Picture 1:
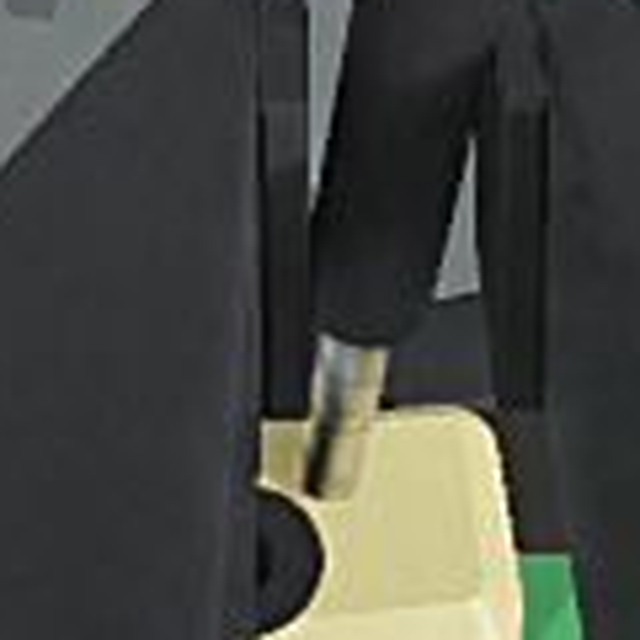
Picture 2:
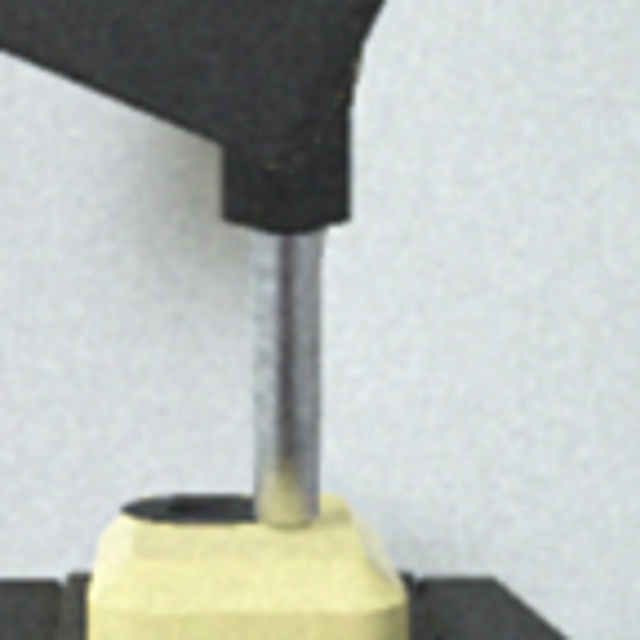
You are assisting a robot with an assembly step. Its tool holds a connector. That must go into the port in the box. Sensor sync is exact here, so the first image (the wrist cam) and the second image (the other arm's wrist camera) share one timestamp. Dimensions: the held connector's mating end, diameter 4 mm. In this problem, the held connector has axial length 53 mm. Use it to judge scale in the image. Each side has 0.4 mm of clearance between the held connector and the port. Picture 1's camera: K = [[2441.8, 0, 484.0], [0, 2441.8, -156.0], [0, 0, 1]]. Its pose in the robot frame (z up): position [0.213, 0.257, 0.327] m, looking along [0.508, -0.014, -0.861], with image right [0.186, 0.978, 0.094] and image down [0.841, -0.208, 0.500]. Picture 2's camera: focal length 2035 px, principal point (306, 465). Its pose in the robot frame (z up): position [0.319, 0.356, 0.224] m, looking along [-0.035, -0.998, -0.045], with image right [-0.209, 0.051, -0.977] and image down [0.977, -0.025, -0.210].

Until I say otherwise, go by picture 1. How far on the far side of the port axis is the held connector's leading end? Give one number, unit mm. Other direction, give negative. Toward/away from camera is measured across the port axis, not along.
5.0
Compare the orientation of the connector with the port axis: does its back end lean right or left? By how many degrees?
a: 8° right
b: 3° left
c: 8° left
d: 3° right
a
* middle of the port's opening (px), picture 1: (235, 561)
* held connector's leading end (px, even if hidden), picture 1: (326, 479)
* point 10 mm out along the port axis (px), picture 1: (229, 463)
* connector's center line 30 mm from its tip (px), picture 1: (396, 151)
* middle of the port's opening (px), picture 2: (205, 509)
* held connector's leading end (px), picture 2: (286, 522)
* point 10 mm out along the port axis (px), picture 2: (204, 347)
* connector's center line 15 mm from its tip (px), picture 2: (287, 270)
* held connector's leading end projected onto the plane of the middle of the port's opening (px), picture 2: (286, 528)
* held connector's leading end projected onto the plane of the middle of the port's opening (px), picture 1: (326, 482)
